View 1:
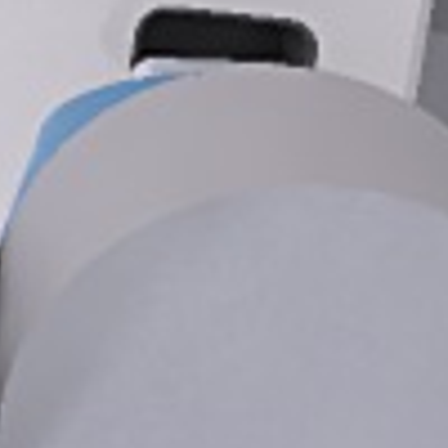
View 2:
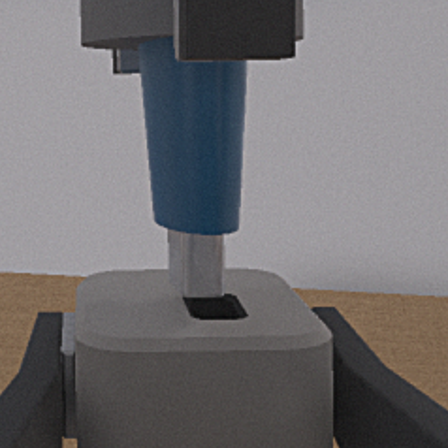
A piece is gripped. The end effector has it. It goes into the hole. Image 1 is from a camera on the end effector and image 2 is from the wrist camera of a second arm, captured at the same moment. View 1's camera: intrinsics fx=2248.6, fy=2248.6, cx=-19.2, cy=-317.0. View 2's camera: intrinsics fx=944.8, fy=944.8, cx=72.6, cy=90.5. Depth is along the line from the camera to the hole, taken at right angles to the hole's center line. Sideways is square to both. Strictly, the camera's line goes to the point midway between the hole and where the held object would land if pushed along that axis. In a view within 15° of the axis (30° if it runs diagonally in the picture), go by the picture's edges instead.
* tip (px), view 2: (196, 288)
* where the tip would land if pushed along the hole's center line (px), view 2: (196, 304)
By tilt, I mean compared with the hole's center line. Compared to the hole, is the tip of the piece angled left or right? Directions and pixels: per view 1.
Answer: Right.
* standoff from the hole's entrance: 2 mm
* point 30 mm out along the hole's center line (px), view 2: (211, 115)
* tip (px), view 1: (210, 96)
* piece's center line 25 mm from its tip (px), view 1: (241, 215)
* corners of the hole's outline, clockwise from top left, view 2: (186, 294), (229, 293), (244, 318), (196, 319)
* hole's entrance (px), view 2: (214, 305)
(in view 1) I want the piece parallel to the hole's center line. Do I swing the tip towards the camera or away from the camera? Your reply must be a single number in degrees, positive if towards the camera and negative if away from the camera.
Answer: 1
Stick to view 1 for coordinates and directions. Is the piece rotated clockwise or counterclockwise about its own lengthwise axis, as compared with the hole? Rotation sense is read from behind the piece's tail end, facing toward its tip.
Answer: counterclockwise
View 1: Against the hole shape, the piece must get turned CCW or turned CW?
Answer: CW
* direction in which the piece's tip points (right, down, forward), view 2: [0.02, 1.00, -0.02]
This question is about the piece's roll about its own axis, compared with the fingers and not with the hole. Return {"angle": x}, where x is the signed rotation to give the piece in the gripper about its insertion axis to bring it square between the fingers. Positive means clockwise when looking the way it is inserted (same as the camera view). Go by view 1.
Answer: {"angle": -5}
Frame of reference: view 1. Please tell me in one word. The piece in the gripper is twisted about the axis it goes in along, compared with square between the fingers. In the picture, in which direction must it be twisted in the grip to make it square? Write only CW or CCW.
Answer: CCW
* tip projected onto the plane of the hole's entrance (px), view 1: (206, 85)
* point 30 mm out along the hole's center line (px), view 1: (284, 200)
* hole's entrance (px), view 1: (224, 59)
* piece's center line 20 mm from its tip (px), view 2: (193, 162)
